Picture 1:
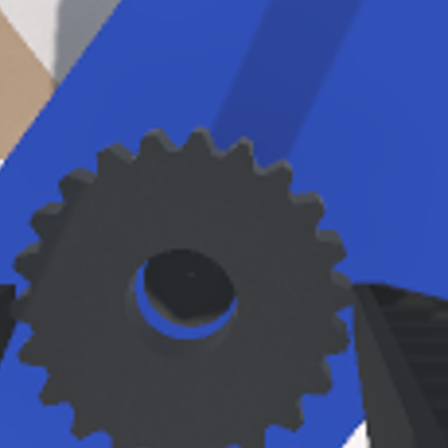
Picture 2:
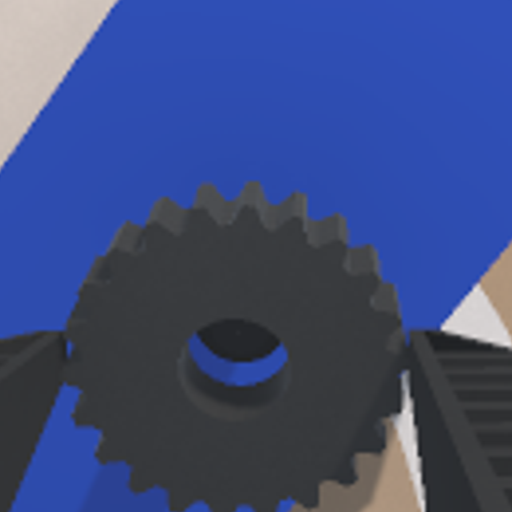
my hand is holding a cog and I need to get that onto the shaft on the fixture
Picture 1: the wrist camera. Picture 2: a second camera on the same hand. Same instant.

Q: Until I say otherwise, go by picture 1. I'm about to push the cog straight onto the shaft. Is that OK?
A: Yes. It's lined up and straight, so guide it straight on.
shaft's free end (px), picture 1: [189, 283]
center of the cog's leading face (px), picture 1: [186, 288]
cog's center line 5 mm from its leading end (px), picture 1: [183, 298]
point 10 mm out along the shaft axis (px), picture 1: [183, 303]
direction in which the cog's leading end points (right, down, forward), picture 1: [0.02, -0.06, 1.00]
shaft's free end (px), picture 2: [240, 326]
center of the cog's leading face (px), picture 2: [239, 337]
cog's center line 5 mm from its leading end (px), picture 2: [236, 357]
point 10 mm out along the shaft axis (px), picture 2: [233, 366]
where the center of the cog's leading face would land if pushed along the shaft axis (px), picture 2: [241, 326]
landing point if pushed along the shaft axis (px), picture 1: [188, 282]
